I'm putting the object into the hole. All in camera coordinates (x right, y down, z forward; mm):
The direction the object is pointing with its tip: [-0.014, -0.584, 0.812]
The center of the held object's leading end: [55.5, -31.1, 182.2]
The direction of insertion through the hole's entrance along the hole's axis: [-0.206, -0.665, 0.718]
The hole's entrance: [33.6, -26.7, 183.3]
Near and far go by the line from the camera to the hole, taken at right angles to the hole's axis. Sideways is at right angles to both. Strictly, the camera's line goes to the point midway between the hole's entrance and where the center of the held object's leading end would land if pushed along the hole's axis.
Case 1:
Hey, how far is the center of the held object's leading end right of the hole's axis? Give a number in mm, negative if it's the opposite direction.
20
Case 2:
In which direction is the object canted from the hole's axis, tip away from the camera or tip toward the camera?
Away
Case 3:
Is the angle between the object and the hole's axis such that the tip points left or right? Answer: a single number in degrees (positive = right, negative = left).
5
